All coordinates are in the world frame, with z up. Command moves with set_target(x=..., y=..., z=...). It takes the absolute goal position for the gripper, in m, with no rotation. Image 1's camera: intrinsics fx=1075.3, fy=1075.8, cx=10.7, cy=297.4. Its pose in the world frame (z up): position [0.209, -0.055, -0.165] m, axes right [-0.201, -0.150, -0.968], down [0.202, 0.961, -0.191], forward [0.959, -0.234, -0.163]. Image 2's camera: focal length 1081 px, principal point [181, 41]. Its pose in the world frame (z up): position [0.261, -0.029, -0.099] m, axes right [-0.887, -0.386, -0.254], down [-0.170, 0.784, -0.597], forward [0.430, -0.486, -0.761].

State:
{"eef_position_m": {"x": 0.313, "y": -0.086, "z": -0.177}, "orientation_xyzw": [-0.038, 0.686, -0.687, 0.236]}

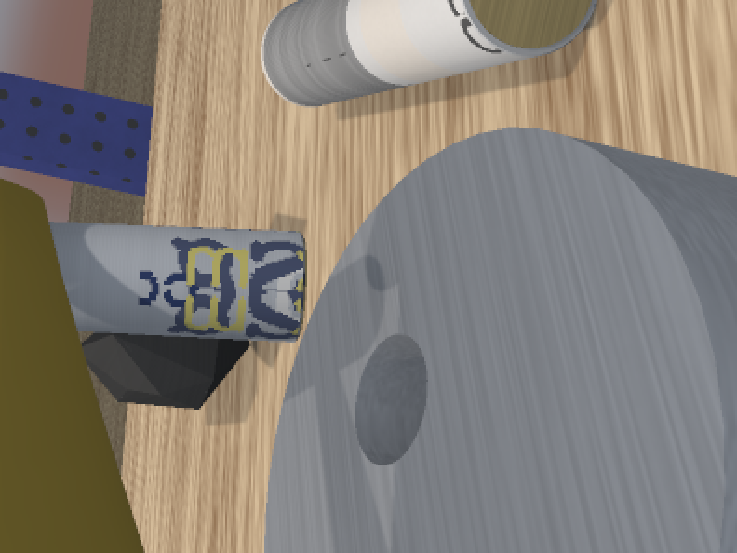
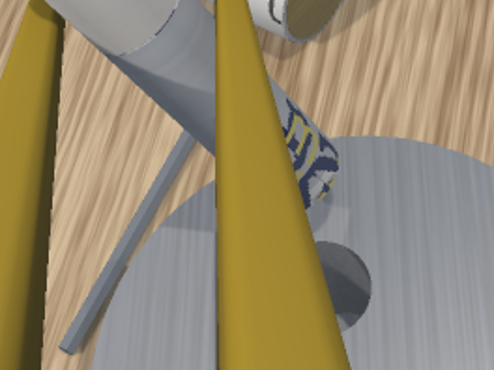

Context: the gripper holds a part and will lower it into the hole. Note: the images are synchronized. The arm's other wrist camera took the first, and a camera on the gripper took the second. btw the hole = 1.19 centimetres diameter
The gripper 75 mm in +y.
set_target(x=0.313, y=-0.011, z=-0.177)
